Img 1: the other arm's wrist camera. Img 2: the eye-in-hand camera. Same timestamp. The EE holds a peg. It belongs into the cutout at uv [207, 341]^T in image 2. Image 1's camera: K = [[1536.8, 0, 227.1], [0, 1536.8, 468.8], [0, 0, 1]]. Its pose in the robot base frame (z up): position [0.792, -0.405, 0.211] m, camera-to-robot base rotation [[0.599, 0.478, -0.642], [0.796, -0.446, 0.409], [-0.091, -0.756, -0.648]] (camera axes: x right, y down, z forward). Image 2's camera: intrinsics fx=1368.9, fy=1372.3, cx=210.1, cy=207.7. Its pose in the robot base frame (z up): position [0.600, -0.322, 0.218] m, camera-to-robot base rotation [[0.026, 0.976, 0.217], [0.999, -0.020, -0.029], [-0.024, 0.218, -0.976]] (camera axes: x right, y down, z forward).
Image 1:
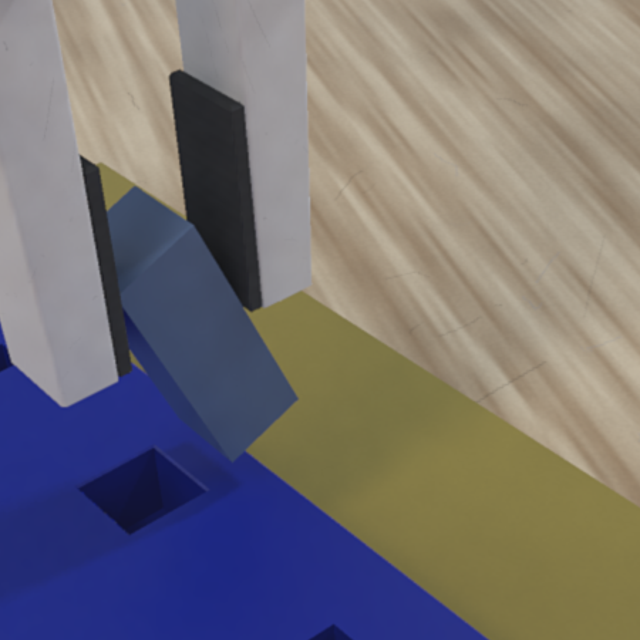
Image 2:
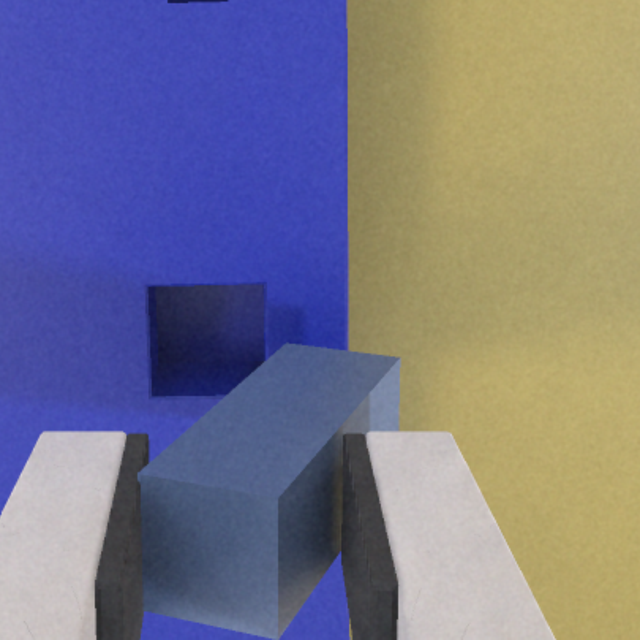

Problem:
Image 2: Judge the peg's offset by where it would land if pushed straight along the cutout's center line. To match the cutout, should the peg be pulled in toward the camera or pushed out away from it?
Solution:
Pulled in
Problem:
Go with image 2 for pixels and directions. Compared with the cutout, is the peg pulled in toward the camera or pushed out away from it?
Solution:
Pushed out
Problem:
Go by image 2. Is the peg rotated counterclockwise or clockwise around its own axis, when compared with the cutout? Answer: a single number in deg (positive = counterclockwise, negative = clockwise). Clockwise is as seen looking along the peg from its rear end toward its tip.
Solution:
-1
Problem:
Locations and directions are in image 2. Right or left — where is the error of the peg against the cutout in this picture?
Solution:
Right
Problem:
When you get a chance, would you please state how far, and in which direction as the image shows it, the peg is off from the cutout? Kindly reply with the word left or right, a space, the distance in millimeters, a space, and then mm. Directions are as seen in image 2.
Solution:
right 14.3 mm
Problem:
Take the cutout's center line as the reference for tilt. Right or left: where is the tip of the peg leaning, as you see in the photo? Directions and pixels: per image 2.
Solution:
right
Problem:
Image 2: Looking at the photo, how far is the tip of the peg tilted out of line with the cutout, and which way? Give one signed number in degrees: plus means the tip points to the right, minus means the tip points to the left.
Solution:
22°
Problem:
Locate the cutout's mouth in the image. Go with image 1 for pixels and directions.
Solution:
(141, 488)
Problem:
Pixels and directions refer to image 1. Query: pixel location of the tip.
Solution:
(238, 408)
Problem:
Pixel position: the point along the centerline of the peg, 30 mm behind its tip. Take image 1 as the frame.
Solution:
(147, 272)
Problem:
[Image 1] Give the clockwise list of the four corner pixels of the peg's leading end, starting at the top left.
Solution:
(179, 418), (243, 357), (298, 398), (232, 462)
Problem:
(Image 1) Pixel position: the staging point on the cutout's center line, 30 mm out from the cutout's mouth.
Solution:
(111, 312)
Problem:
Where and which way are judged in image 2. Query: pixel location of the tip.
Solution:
(341, 406)
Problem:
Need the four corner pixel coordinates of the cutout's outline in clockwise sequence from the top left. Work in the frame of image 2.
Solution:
(147, 287), (264, 285), (266, 395), (151, 397)
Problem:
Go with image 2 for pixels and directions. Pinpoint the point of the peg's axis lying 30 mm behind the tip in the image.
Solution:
(235, 524)
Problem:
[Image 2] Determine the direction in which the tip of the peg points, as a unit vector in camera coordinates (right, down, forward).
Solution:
[0.40, -0.21, 0.89]
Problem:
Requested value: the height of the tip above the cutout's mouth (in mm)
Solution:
8.9 mm
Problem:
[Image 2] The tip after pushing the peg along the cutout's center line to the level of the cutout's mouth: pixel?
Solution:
(336, 378)
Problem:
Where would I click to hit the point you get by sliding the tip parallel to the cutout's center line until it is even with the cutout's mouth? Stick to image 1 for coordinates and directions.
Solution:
(243, 457)
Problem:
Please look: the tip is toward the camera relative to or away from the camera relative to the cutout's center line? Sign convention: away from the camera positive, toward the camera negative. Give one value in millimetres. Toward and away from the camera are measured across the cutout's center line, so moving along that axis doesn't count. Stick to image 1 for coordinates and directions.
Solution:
3.5
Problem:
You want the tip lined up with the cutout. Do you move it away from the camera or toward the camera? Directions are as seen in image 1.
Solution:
toward
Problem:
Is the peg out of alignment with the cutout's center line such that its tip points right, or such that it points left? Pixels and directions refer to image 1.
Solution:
right
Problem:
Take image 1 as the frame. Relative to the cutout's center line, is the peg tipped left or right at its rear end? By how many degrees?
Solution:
left, 19°
